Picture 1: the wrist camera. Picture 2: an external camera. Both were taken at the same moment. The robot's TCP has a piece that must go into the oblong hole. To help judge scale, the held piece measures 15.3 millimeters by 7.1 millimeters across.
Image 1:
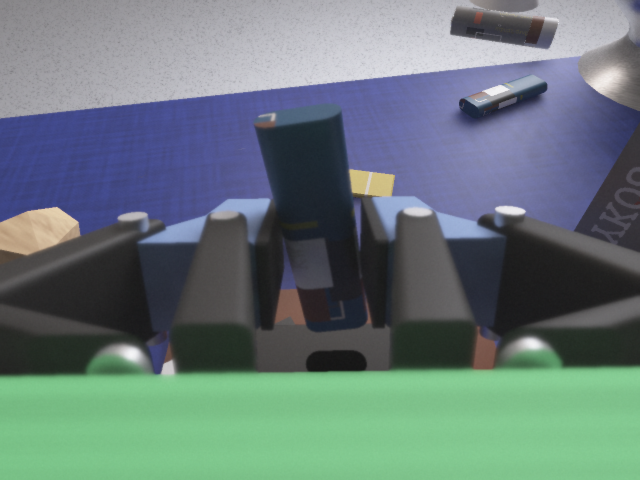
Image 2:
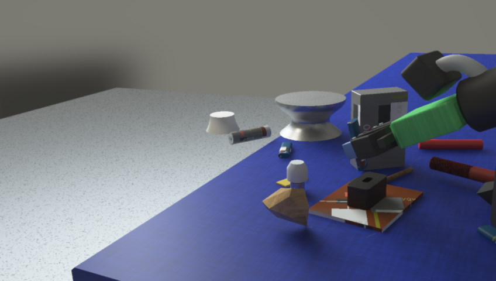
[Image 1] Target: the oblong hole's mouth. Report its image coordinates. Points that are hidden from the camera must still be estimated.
[336, 363]
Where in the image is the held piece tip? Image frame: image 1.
[336, 319]
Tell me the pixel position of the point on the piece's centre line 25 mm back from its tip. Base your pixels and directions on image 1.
[321, 238]
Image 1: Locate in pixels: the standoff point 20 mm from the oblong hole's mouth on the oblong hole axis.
[337, 321]
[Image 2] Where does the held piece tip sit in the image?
[363, 167]
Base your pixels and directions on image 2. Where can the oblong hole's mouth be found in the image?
[367, 179]
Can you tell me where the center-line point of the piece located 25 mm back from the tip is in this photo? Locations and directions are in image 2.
[358, 145]
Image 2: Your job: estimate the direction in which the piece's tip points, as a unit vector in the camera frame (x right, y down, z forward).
[0.27, 0.92, 0.28]
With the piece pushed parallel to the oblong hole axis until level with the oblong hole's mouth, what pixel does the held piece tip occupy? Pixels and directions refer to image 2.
[362, 178]
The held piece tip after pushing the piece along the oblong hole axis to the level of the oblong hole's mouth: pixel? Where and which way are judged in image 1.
[336, 344]
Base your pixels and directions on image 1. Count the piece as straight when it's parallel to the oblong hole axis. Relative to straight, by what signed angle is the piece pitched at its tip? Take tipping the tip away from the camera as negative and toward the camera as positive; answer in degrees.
+10°
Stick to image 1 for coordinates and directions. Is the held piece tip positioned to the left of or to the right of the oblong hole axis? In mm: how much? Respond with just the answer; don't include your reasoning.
0.2 mm left
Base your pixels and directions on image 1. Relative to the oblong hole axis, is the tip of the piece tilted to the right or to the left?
right
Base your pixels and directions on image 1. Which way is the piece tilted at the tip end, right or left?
Right
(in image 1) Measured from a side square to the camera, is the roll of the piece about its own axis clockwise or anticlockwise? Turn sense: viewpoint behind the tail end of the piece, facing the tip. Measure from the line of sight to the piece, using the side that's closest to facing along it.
clockwise
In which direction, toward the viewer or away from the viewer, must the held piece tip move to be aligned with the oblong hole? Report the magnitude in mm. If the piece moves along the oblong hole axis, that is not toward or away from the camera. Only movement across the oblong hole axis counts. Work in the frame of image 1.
5.4 mm toward
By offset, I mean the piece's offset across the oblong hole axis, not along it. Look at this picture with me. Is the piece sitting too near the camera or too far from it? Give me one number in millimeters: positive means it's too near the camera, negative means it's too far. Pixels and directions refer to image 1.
-5.4 mm
